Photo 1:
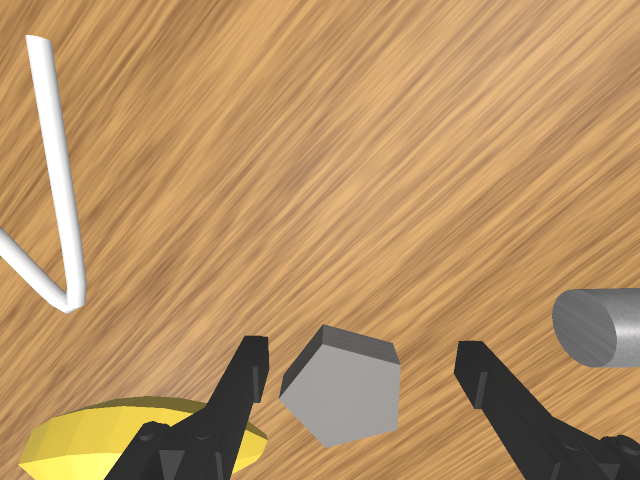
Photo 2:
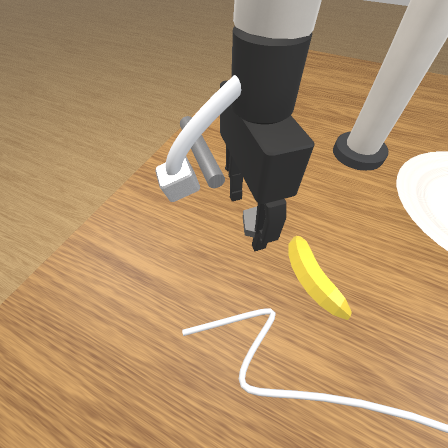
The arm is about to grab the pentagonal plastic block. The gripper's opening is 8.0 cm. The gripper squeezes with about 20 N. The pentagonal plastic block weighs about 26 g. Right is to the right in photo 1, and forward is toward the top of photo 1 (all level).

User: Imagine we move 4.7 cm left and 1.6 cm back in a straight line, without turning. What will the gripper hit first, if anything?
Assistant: The pentagonal plastic block
